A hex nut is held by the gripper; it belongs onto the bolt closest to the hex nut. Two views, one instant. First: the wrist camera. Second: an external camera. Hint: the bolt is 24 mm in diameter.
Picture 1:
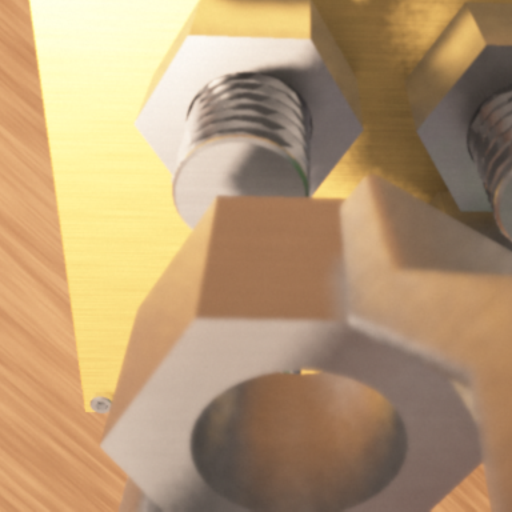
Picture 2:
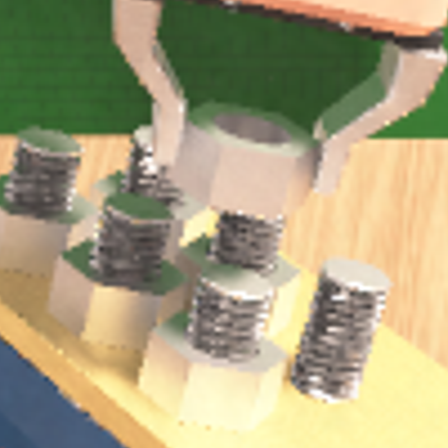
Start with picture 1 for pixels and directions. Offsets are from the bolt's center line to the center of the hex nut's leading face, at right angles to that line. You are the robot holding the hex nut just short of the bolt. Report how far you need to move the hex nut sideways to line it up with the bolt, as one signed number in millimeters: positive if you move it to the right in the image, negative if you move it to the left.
-10.2 mm
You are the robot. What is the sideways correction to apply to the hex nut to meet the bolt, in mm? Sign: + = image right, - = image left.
-10.2 mm
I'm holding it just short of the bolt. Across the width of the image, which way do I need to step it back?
To the left.
